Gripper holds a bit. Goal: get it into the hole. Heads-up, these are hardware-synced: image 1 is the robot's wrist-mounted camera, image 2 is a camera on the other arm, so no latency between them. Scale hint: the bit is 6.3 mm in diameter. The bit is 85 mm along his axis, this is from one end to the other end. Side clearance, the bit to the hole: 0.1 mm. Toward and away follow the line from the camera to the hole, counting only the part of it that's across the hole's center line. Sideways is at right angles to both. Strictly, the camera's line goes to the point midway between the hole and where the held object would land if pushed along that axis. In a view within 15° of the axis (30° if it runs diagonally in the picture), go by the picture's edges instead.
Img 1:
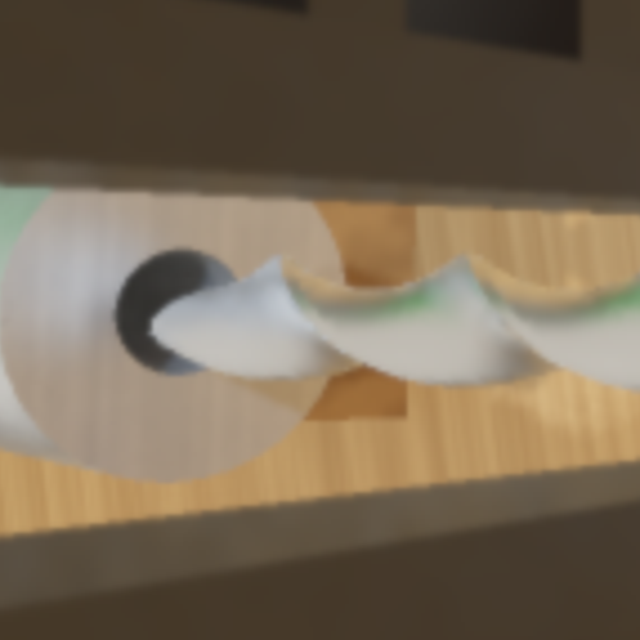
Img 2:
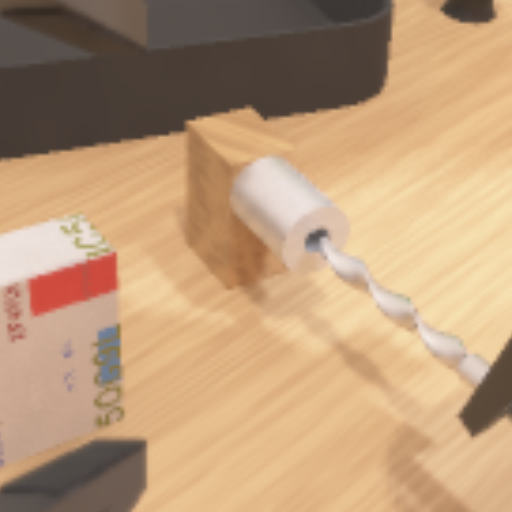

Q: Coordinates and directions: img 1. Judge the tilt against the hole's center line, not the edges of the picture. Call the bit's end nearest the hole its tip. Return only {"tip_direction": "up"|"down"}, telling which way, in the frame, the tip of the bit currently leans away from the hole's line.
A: {"tip_direction": "down"}
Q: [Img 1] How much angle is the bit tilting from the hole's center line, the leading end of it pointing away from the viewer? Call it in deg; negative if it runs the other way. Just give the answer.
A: 0.7
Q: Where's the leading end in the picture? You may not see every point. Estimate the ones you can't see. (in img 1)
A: (212, 316)
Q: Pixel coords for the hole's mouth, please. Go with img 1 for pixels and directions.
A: (181, 312)
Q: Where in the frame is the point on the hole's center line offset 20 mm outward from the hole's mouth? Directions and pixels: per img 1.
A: (400, 346)
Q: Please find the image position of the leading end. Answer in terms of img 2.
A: (324, 247)
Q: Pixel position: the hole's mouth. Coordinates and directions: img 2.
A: (316, 240)
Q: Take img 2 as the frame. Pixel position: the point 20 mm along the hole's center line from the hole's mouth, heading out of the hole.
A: (366, 288)
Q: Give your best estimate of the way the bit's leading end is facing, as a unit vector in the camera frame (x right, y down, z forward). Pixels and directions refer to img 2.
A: [-0.63, -0.48, 0.61]
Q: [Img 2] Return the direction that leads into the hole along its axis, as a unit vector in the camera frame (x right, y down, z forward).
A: [-0.57, -0.50, 0.65]
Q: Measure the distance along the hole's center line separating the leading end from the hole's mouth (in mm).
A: 3.2 mm
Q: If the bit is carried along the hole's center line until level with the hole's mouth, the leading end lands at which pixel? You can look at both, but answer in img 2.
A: (317, 240)
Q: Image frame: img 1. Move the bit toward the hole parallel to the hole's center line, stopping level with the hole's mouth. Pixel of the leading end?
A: (179, 311)
